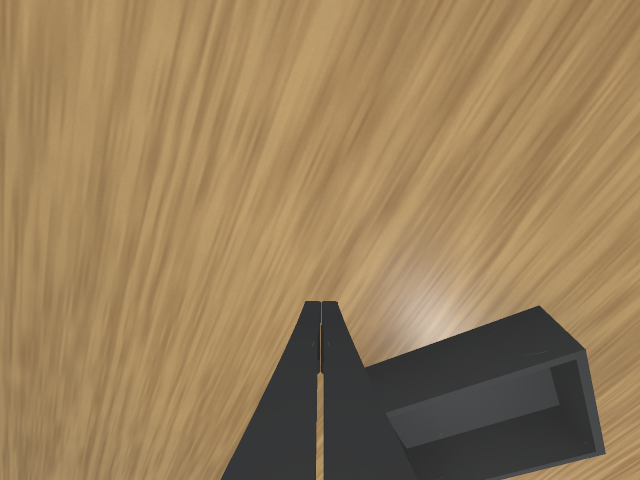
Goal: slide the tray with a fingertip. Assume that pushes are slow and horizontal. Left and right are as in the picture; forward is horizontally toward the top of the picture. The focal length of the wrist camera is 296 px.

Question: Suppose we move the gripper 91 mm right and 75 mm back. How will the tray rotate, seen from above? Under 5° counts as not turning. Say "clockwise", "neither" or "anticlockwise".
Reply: clockwise

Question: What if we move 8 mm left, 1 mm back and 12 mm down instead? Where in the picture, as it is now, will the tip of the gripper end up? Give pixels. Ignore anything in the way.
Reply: [301, 292]

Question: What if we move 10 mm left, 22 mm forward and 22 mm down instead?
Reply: [299, 232]
